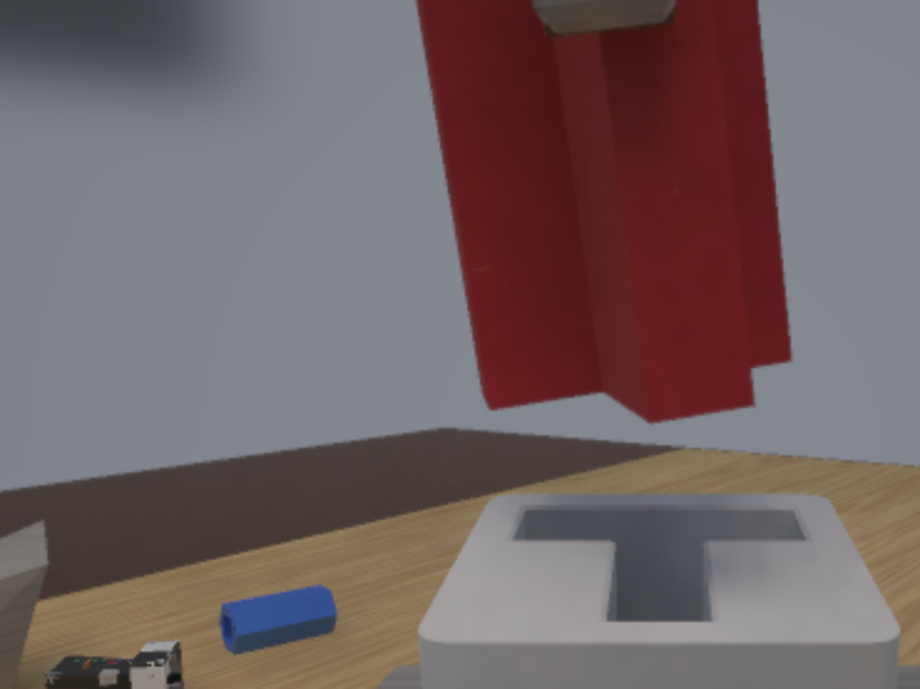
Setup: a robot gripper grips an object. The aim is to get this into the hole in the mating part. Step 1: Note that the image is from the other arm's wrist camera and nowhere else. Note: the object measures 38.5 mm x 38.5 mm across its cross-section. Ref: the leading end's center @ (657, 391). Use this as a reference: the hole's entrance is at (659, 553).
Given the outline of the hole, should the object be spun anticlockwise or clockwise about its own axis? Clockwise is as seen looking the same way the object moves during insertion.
clockwise
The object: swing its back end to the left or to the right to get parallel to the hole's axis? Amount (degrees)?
right, 7.2°
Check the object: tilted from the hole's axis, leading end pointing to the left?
no
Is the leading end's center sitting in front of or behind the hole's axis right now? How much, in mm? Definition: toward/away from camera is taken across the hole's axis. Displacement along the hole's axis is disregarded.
in front, 3 mm
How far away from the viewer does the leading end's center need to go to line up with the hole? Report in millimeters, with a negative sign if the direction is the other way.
+3
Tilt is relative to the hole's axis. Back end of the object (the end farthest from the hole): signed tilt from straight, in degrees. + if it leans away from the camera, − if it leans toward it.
2.2°
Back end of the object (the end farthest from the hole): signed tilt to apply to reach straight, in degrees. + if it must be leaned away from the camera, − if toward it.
-2.2°
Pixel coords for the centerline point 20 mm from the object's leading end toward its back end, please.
(634, 217)
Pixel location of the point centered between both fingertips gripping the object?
(620, 61)
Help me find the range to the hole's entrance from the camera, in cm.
12.4 cm
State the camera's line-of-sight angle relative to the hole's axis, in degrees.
69.2°
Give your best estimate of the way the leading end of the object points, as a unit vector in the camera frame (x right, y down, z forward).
[0.13, 0.97, 0.22]
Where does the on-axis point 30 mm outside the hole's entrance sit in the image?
(659, 314)
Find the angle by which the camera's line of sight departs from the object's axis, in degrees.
81.0°
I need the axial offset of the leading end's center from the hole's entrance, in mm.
21 mm
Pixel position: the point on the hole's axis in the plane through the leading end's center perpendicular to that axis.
(659, 386)
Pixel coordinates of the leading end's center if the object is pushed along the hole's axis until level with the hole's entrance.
(657, 561)
